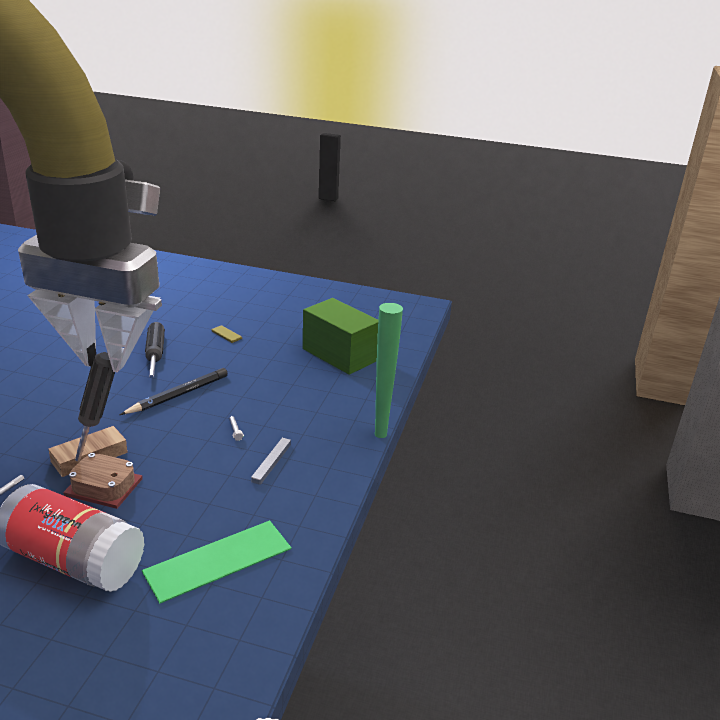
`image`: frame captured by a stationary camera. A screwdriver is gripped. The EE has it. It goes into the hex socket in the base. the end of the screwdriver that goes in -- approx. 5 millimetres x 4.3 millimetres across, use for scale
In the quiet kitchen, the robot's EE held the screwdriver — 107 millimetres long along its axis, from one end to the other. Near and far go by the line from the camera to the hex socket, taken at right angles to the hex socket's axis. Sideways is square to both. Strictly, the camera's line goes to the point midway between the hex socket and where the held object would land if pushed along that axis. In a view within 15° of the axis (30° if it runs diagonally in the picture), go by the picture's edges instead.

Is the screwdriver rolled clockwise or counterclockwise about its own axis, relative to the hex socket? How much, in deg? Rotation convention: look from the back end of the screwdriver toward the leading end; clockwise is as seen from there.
Can't tell exactly from this view: probably between 53.0° clockwise and 11.0° counterclockwise. I'd look again from closer, or from another side.

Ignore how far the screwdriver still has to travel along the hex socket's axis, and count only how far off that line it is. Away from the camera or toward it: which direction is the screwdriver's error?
Away from the camera.

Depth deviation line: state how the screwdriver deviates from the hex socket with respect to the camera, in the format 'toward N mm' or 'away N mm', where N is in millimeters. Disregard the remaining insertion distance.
away 26.9 mm

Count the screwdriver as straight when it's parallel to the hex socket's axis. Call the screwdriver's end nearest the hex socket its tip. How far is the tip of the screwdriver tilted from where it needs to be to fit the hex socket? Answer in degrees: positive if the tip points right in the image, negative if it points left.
-18.5°

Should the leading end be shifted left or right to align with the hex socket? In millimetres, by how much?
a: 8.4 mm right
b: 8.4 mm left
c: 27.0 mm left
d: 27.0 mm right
d

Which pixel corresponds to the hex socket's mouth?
x=114, y=474

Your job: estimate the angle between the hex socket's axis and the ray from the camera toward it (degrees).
52.2°

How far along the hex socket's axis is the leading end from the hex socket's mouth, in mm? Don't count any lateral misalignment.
1.9 mm

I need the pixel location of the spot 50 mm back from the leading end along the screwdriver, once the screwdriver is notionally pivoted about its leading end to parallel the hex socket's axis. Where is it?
x=69, y=411

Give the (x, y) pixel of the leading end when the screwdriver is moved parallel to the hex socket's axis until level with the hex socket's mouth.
x=77, y=461
